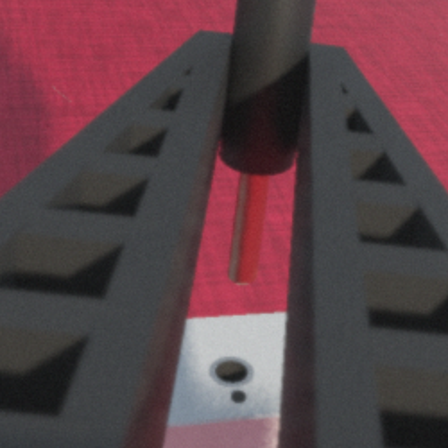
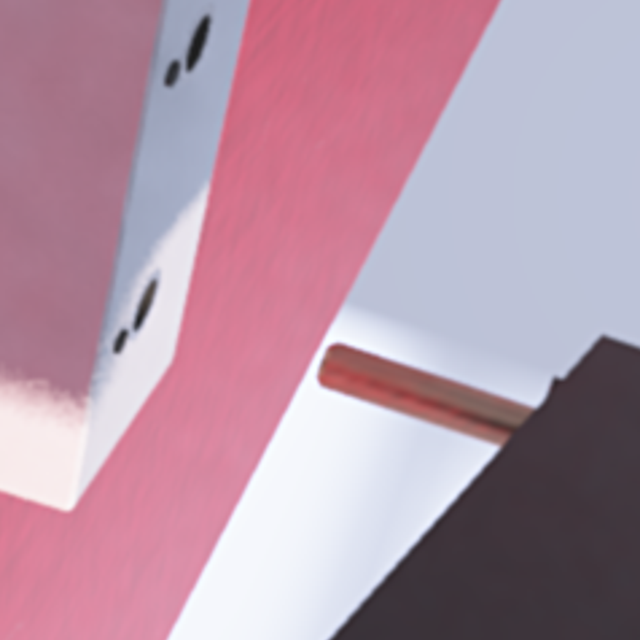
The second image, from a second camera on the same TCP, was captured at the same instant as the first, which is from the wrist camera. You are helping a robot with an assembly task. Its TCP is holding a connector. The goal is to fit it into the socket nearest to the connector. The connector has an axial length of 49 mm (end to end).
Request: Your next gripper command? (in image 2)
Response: It's lined up and straight, so push it straight in.
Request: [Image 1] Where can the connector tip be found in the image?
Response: (241, 278)
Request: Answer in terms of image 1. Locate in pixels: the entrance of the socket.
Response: (231, 371)
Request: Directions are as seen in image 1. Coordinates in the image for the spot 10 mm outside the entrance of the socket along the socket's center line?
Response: (239, 308)
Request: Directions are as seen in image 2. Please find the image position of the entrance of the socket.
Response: (144, 304)
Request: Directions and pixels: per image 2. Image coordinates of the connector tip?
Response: (321, 361)
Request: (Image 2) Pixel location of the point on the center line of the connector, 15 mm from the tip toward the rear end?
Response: (498, 421)
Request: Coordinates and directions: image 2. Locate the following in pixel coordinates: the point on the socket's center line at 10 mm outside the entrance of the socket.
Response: (266, 345)
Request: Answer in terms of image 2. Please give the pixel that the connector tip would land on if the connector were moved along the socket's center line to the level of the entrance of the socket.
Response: (145, 303)
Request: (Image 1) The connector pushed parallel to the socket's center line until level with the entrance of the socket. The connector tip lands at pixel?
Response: (230, 371)
